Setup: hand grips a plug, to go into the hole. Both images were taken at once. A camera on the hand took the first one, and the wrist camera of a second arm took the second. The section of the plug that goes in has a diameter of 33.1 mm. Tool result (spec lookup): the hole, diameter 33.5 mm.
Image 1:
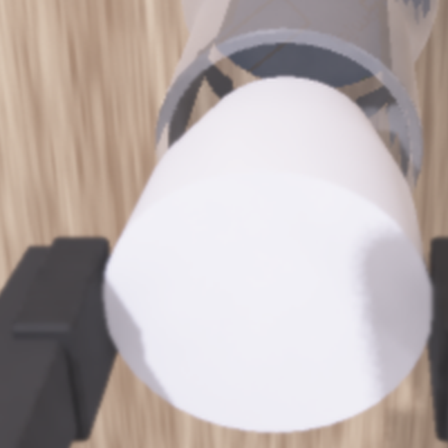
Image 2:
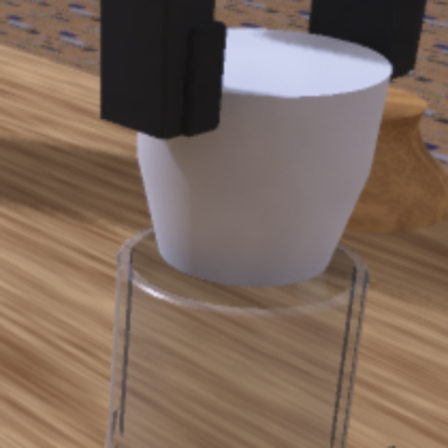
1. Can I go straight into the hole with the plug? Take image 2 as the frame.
Yes. It's lined up and straight, so push it straight in.
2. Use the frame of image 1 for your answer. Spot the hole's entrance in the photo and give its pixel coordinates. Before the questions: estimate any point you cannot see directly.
(289, 152)
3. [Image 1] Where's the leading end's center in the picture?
(288, 158)
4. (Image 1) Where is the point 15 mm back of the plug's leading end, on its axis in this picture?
(279, 226)
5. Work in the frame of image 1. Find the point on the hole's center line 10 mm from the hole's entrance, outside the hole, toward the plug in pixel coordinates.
(283, 194)
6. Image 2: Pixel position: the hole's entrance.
(241, 261)
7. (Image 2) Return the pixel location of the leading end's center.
(242, 252)
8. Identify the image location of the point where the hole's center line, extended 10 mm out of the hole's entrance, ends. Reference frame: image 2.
(247, 199)
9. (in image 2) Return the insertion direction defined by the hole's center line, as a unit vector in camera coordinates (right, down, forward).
[0.01, 0.90, 0.43]
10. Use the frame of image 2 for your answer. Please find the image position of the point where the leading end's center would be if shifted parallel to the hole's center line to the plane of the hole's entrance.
(241, 261)
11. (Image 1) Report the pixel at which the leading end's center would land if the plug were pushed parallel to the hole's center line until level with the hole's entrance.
(289, 152)
